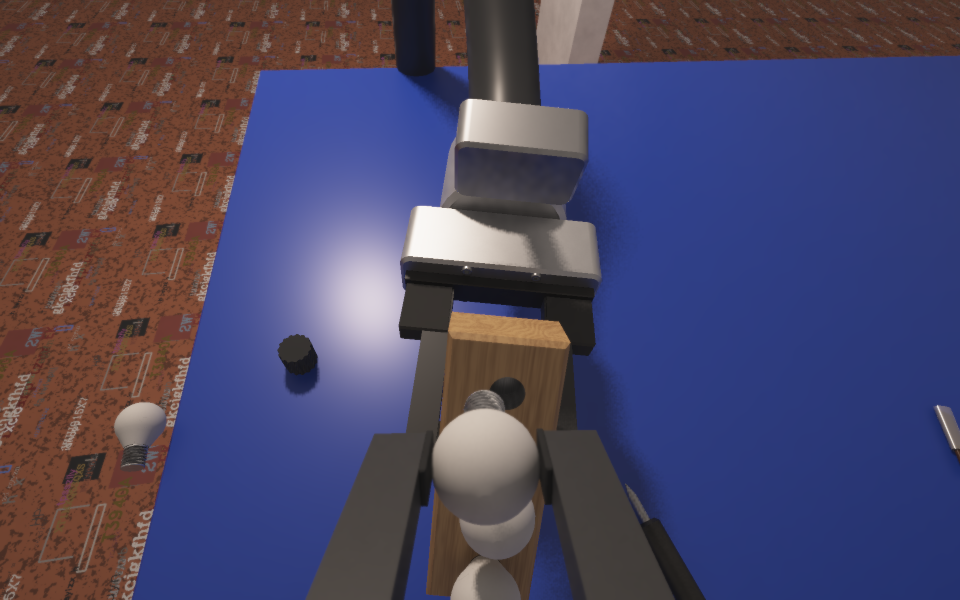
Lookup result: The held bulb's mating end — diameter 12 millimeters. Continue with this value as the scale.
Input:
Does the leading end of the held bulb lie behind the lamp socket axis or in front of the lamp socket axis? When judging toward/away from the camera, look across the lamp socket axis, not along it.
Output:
In front
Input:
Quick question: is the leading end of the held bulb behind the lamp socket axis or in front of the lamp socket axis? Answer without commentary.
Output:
In front
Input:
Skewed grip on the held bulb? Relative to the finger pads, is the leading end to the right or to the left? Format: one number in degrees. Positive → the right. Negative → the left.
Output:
0
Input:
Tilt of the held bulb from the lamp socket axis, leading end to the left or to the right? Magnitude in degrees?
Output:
0 degrees
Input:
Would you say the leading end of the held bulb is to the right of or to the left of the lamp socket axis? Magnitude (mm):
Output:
7.5 mm left
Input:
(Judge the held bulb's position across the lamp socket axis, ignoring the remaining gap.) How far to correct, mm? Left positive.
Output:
-7.5 mm
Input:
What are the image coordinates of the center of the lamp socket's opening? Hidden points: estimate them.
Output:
(507, 393)
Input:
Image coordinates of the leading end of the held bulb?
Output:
(484, 407)
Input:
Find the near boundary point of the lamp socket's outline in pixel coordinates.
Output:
(506, 377)
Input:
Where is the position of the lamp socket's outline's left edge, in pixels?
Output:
(489, 395)
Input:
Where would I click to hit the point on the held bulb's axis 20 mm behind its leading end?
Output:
(485, 447)
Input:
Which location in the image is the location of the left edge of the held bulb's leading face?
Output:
(464, 408)
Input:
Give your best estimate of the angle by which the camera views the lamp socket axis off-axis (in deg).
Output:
27
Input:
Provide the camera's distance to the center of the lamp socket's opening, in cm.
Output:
15.6 cm
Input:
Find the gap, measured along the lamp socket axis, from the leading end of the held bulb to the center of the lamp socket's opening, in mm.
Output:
22.3
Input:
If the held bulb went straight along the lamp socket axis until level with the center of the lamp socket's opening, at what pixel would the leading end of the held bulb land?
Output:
(483, 374)
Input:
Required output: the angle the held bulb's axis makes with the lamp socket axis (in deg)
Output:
0
